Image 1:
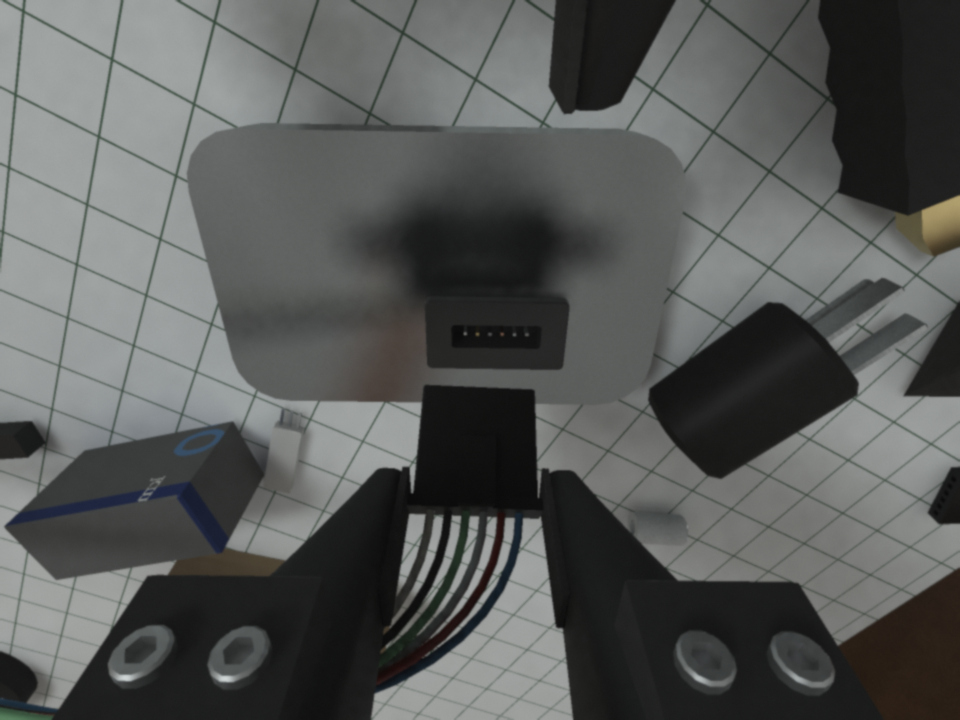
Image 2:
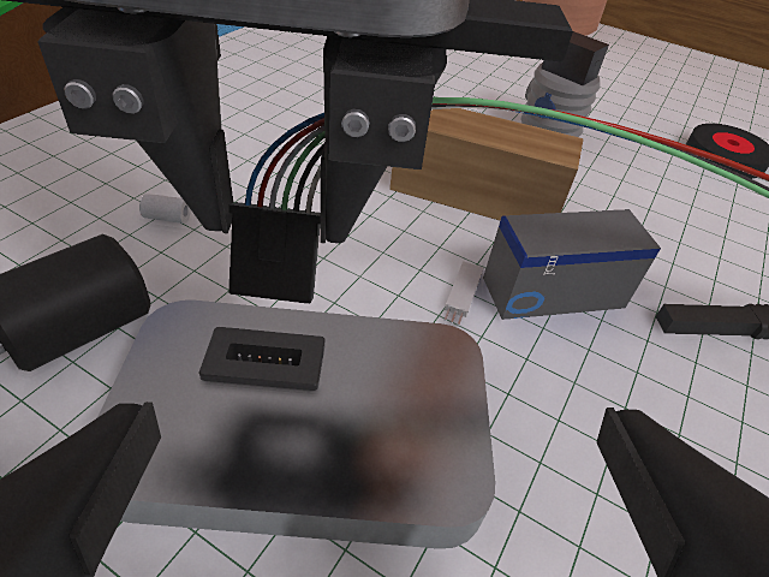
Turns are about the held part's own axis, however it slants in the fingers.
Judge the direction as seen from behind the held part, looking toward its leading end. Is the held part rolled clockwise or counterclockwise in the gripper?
Clockwise
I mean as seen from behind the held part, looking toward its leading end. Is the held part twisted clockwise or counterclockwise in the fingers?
Clockwise
